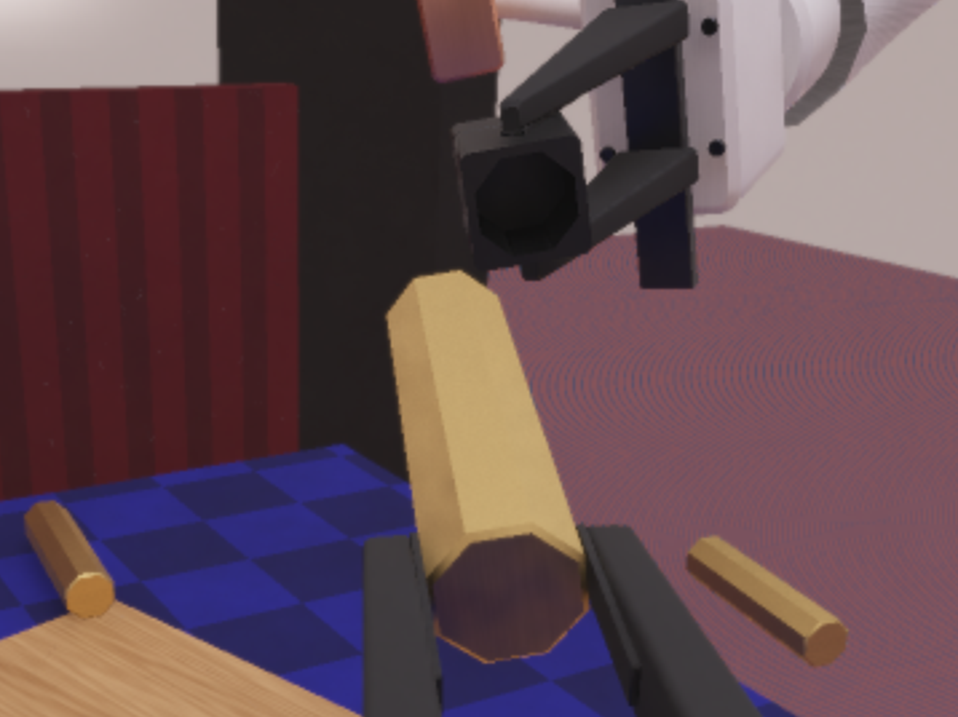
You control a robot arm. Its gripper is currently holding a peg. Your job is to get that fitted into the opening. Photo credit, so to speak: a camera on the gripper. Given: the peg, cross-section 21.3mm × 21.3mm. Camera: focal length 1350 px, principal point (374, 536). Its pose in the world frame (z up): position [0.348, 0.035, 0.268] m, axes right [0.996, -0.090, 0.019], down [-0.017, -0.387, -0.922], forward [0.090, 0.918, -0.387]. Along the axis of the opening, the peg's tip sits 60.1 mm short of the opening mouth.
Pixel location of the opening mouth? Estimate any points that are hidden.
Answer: (527, 205)
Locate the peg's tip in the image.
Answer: (444, 324)
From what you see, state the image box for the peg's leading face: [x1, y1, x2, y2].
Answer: [392, 274, 496, 372]
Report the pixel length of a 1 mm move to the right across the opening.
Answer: 4.4
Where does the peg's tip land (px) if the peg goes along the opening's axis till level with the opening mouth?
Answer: (430, 241)
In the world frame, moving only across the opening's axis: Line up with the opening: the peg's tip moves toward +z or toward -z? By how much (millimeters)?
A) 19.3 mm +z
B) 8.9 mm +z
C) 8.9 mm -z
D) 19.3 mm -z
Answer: B
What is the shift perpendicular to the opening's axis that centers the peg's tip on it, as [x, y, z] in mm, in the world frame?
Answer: [21.7, -2.4, 8.9]
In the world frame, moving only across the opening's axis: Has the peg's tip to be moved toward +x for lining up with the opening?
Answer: Yes
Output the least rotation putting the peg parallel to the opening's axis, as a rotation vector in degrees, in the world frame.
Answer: [-4, 1, -2]
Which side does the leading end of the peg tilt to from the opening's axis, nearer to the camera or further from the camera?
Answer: Nearer
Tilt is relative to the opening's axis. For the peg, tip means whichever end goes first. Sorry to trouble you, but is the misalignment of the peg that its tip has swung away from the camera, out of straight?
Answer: No
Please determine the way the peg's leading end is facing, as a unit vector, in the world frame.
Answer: [0.04, 0.99, 0.15]
